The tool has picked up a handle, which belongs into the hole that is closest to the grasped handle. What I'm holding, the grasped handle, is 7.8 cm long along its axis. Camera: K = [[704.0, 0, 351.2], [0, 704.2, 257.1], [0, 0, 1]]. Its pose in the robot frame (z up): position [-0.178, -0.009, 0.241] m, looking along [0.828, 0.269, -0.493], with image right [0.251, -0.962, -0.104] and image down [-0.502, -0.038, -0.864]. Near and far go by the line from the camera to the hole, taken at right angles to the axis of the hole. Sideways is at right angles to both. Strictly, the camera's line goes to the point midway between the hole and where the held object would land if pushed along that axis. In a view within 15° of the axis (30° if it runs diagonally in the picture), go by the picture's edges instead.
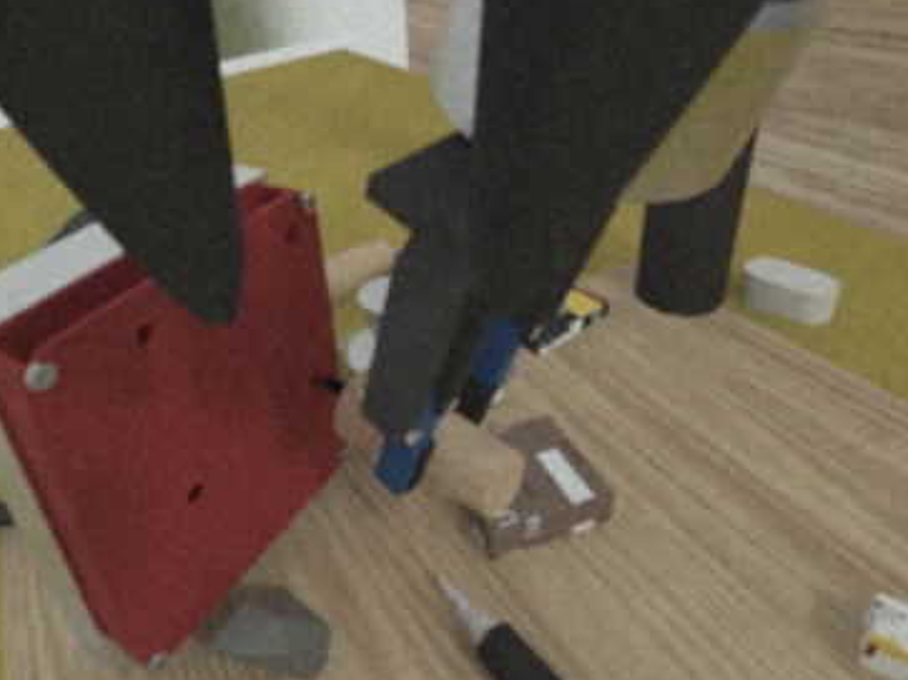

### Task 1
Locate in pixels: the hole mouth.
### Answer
(317, 382)
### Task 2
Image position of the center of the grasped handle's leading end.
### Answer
(327, 381)
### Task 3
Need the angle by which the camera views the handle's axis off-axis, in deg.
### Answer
52
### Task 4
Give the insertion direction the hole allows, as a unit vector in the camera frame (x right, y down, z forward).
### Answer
[-0.81, -0.21, 0.55]
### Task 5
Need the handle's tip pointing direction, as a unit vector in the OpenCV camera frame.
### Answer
[-0.71, -0.29, 0.65]
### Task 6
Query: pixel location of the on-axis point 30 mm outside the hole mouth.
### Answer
(383, 408)
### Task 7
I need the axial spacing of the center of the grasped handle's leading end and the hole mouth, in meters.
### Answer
0.0044
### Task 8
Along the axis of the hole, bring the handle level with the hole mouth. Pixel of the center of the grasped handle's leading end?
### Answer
(318, 377)
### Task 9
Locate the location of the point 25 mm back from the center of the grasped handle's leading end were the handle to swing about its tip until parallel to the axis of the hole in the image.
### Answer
(383, 403)
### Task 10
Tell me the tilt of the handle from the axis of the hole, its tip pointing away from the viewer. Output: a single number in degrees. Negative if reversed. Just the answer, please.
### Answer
6
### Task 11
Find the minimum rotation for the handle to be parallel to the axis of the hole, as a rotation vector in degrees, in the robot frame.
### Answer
[0, 0, 9]
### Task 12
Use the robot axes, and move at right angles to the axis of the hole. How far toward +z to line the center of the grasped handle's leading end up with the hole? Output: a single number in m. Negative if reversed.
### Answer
-0.0014
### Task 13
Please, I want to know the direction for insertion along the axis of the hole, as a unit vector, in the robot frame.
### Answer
[0.36, 0.93, 0.00]
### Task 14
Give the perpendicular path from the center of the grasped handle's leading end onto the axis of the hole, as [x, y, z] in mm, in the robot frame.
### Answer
[-0.9, 0.3, -1.4]
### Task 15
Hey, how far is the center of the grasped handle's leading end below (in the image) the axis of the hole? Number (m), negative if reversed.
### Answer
-0.0016
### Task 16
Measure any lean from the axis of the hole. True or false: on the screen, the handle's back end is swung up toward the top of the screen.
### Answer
False
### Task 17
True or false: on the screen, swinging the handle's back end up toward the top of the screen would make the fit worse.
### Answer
False
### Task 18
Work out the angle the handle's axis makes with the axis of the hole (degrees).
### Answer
9
